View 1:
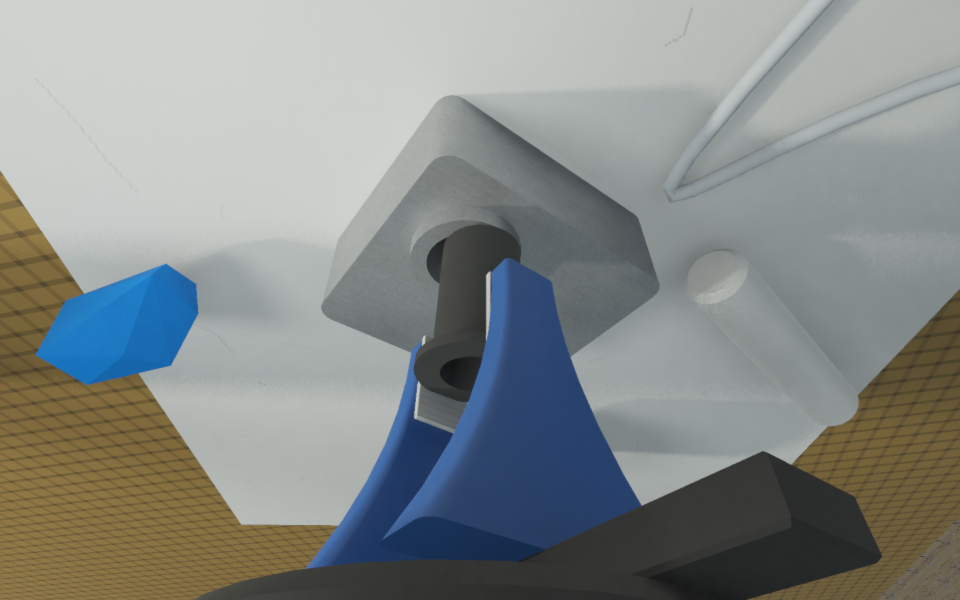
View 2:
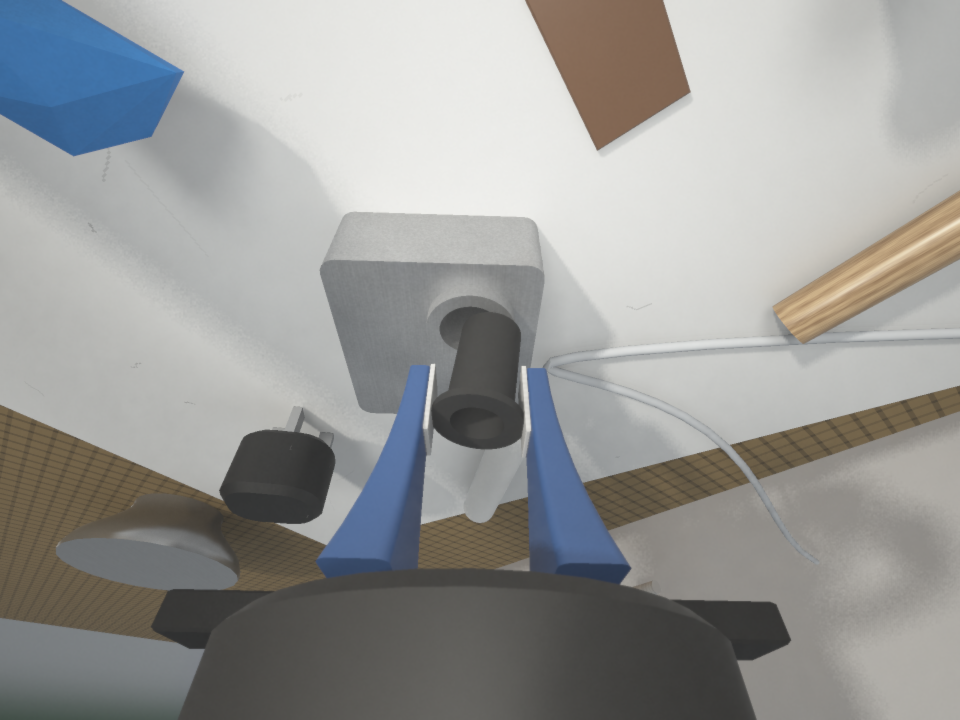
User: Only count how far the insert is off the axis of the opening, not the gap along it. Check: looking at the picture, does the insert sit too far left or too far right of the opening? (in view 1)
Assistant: Too far right

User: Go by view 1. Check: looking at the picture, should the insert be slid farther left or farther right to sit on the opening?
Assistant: Farther left

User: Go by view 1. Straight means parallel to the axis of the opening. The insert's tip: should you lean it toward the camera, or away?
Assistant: away

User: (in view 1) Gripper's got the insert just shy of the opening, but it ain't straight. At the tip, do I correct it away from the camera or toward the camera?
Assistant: Away

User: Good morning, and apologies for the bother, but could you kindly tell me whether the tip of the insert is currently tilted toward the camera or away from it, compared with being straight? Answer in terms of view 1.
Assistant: Toward

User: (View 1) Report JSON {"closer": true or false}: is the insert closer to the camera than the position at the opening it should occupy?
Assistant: {"closer": true}

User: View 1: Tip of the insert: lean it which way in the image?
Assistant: Left

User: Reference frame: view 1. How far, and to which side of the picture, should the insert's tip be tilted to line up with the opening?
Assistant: 3° to the left
